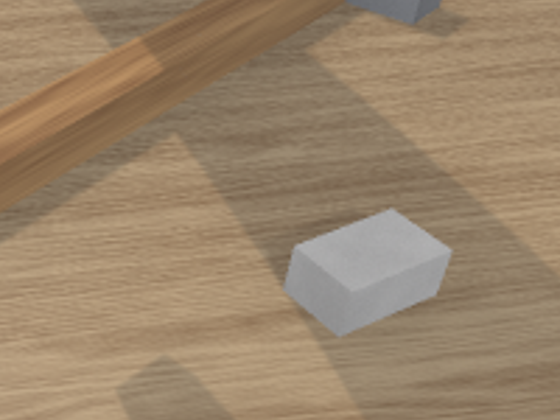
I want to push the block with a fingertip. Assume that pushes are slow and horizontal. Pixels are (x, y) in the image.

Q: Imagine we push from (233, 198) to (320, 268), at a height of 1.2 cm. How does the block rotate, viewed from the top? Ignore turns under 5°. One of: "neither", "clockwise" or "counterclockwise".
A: counterclockwise
